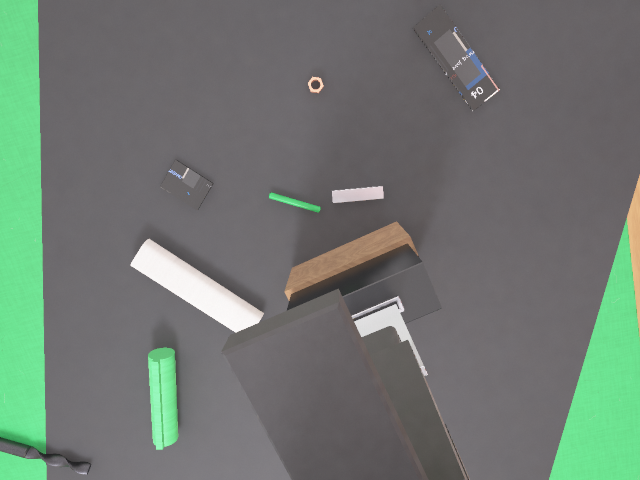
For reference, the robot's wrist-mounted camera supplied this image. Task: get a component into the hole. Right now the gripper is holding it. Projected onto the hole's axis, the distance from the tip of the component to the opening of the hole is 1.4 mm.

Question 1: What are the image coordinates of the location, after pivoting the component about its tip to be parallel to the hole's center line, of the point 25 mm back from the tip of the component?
[376, 338]

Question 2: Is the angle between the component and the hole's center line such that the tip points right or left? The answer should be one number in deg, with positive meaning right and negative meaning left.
+1

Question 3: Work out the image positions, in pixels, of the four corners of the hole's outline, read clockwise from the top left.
[343, 324], [396, 301], [399, 309], [346, 331]

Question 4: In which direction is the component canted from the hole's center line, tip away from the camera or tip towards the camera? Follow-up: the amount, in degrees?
Away, 9°

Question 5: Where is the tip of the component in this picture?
[371, 317]

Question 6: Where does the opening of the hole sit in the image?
[371, 316]

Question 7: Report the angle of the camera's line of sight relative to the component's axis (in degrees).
14°

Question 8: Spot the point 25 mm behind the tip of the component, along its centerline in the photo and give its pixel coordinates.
[373, 330]

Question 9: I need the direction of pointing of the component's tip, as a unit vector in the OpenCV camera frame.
[0.07, -0.07, 0.99]

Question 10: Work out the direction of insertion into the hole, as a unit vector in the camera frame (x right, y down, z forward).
[0.01, -0.22, 0.98]

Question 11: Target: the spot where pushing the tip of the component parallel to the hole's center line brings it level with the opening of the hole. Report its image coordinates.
[371, 316]

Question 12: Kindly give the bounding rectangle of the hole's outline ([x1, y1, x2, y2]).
[343, 301, 399, 331]
